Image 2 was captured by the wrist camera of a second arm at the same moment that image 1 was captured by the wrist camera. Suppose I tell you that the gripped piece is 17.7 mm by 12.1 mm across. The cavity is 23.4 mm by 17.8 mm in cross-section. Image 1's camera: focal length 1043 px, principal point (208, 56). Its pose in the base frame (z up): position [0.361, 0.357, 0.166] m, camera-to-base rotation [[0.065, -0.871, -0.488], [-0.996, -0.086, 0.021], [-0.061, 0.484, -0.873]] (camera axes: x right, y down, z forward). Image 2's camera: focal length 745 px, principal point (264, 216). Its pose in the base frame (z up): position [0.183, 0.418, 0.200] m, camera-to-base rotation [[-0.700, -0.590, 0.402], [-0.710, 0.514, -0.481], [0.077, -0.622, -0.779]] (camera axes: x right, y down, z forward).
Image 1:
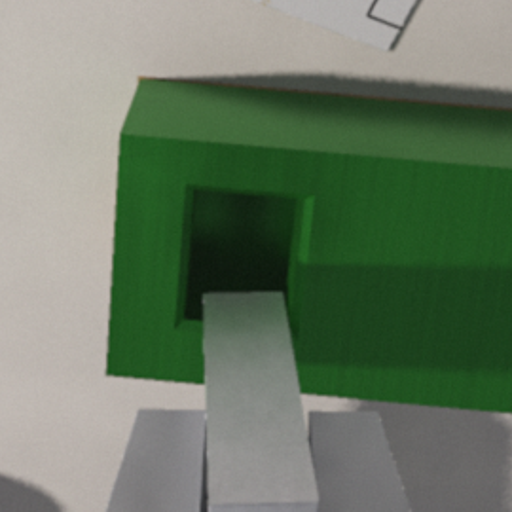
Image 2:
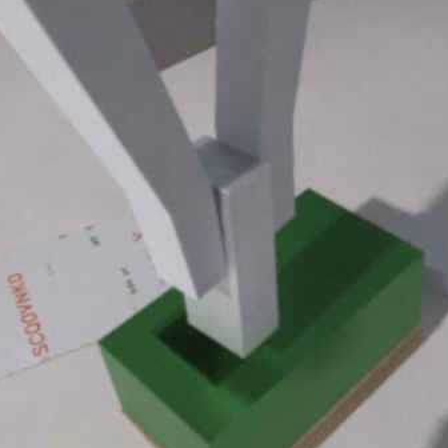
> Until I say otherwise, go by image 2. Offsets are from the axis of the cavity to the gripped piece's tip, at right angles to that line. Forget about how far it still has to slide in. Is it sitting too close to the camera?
Yes
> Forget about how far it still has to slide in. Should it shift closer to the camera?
No
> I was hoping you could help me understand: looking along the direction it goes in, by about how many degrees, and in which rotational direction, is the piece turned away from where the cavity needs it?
5° counterclockwise
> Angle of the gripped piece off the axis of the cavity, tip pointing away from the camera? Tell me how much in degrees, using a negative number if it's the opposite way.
-2
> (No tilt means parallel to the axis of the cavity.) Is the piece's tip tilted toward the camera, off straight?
Yes.
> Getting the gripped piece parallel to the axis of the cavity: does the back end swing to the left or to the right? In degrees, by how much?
3° left
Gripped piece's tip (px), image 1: (243, 343)
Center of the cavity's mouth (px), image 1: (242, 264)
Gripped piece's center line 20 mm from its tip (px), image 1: (250, 421)
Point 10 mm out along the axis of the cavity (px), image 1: (242, 294)
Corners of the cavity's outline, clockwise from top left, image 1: (193, 192), (305, 202), (290, 333), (182, 323)
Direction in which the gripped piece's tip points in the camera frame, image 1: [-0.02, -0.27, 0.96]
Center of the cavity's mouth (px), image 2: (211, 333)
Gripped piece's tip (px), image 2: (233, 325)
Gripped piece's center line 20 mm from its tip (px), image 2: (227, 263)
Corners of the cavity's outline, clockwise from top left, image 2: (155, 330), (208, 291), (269, 337), (216, 381)
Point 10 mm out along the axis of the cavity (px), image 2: (206, 307)
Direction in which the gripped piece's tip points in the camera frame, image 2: [0.04, 0.77, 0.63]
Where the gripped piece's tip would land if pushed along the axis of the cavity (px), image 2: (237, 350)
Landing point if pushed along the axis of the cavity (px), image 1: (243, 312)
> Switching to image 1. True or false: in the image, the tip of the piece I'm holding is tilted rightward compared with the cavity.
False
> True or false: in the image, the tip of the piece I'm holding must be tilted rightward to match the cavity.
True
